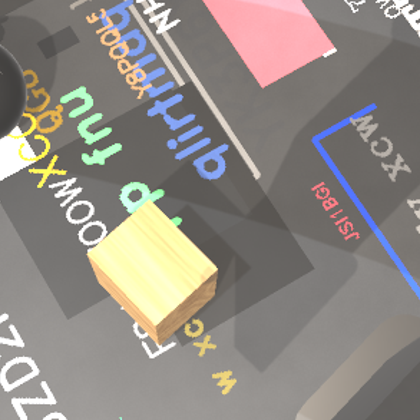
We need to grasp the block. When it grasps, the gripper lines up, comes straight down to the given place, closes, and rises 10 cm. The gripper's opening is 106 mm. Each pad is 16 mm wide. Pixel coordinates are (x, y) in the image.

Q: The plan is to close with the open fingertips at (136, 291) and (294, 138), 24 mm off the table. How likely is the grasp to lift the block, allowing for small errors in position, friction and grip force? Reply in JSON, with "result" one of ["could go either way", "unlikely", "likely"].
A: {"result": "unlikely"}
